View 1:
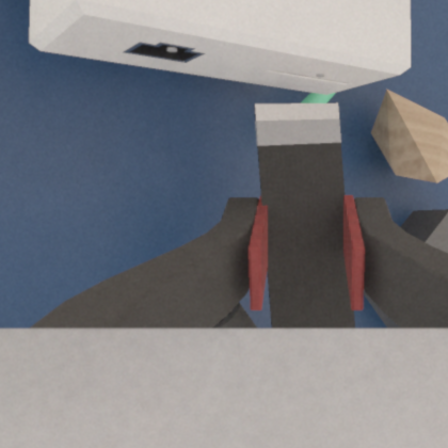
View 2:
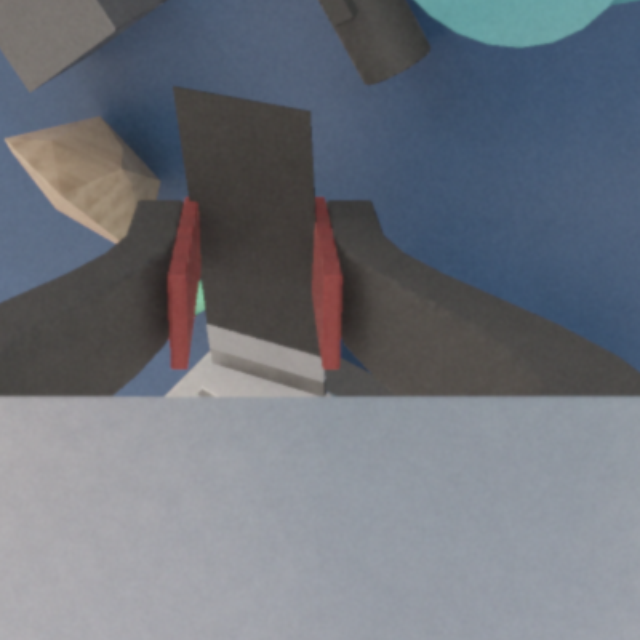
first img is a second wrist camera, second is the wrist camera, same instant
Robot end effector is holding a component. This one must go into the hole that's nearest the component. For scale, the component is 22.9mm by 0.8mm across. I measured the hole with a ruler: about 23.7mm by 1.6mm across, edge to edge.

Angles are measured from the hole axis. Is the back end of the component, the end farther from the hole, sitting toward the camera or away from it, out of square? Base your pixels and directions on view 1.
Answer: Away from it
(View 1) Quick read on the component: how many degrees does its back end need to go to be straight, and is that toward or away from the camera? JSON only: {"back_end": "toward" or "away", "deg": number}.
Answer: {"back_end": "toward", "deg": 3.4}
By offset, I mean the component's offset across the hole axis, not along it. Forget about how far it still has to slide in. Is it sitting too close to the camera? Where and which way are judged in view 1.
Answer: No
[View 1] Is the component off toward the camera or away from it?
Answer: away
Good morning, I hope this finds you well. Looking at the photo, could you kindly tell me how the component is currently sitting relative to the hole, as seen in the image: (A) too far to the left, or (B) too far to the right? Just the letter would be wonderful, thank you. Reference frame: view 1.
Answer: A
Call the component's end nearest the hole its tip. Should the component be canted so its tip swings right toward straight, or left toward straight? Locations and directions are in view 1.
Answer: Right
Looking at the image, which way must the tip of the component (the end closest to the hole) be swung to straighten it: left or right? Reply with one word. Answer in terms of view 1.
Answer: right
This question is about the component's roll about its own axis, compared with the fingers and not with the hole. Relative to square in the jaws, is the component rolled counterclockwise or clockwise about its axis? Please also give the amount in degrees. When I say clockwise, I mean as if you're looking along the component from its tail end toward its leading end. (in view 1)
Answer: Clockwise, 26.3°
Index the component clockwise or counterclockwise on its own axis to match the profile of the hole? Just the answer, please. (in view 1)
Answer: Clockwise
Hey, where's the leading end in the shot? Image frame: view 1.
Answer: (297, 103)
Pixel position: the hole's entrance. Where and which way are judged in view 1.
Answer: (310, 77)
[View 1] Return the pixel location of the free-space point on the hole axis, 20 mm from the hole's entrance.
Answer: (310, 160)
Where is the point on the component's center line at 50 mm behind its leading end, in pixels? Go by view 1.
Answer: (312, 305)
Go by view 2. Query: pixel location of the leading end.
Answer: (267, 378)
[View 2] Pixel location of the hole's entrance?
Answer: (249, 420)
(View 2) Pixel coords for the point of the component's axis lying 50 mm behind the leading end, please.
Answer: (244, 151)
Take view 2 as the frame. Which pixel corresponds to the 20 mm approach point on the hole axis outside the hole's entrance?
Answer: (249, 345)
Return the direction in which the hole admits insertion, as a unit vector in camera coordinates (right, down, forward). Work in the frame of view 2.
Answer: [0.00, 0.78, 0.63]
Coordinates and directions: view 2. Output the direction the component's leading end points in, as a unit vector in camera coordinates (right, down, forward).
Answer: [0.08, 0.81, 0.58]
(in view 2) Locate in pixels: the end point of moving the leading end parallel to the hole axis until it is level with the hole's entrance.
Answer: (267, 397)
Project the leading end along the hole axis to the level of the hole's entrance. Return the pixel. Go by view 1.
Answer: (297, 82)
